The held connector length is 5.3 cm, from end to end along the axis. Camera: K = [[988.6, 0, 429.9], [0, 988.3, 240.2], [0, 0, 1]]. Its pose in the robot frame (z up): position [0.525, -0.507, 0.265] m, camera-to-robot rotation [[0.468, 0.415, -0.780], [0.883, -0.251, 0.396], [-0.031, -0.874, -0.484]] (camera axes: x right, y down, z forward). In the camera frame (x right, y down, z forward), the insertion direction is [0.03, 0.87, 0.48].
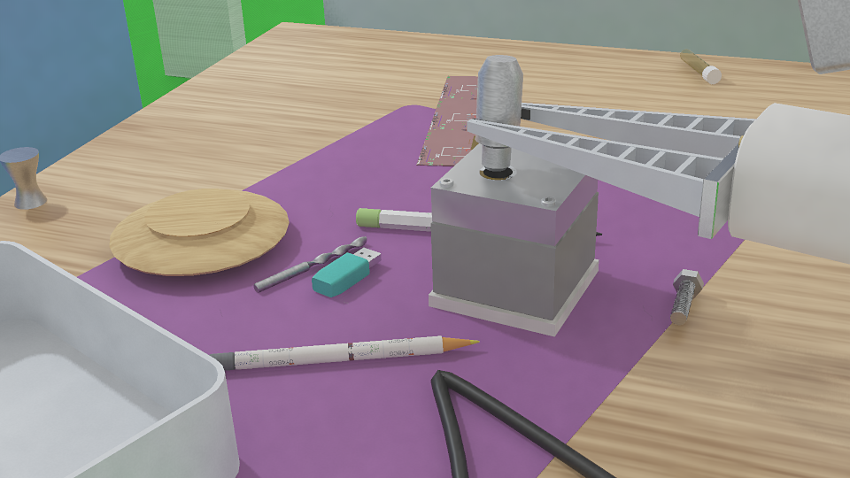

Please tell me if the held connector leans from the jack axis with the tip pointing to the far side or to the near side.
near side
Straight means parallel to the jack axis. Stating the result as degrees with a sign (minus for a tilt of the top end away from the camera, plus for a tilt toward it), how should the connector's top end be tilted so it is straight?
+4.9°
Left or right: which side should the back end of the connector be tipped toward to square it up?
Left
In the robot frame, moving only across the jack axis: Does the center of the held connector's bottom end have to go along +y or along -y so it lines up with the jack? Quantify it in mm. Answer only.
+y, 0.4 mm
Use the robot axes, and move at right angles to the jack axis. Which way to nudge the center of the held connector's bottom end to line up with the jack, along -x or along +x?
+x
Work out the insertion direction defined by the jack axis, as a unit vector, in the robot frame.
[0.00, 0.00, -1.00]
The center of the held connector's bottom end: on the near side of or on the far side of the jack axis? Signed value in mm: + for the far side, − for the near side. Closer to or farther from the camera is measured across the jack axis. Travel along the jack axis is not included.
1.1
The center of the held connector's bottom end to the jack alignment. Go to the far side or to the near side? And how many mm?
near side, 1.1 mm
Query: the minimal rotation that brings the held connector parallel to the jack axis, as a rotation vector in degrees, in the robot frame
[5, 3, 0]
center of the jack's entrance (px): (497, 172)
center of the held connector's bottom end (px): (495, 167)
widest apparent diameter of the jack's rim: 30 px
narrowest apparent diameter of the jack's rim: 12 px
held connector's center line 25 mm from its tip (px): (498, 117)
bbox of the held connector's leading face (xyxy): [485, 164, 505, 171]
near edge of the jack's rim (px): (497, 178)
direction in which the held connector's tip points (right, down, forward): [-0.02, 0.91, 0.41]
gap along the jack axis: 1.7 mm
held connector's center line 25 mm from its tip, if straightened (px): (495, 118)
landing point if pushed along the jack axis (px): (495, 171)
